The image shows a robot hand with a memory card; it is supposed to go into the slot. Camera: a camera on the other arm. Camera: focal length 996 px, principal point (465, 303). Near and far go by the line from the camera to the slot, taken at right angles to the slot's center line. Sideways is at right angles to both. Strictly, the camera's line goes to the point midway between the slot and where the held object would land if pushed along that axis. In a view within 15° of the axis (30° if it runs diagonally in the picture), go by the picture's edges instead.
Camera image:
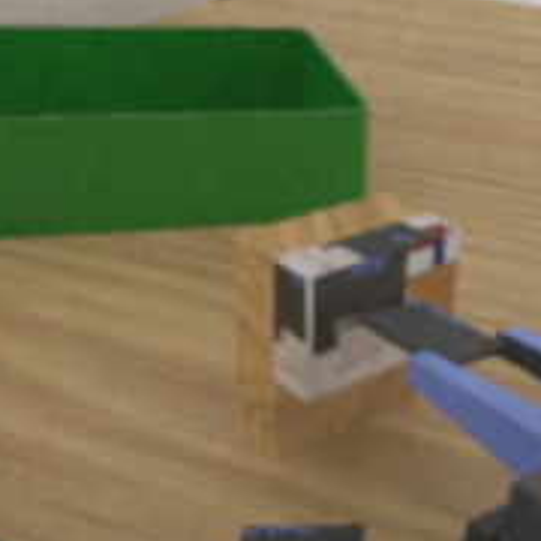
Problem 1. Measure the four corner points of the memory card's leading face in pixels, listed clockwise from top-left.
(355, 314), (422, 299), (421, 306), (354, 321)
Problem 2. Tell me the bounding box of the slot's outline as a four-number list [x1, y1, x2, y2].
[334, 296, 403, 330]
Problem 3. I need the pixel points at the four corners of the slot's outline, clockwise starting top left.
(334, 321), (403, 296), (403, 304), (334, 330)
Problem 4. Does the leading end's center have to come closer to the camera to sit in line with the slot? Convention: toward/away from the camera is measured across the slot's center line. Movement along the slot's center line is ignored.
no
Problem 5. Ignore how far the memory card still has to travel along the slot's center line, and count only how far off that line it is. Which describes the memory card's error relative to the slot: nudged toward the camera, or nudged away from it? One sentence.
It's nudged toward the camera.
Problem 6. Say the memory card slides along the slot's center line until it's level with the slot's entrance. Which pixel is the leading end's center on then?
(369, 298)
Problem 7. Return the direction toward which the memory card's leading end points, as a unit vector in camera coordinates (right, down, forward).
[-0.71, -0.38, 0.60]
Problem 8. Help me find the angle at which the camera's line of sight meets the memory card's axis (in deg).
50
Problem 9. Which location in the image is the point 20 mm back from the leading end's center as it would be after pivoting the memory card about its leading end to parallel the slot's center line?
(441, 339)
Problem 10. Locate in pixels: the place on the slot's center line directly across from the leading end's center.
(389, 324)
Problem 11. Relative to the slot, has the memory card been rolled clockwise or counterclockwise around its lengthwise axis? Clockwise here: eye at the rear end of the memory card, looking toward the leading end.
clockwise
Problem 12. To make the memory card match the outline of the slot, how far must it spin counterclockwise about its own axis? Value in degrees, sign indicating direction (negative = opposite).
+8
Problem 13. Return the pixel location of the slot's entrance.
(370, 312)
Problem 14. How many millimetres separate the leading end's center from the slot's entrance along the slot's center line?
8.2 mm
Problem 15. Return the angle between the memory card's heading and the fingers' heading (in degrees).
0
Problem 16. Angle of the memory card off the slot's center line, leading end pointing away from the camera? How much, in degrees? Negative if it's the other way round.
0
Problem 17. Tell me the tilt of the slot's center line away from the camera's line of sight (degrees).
49
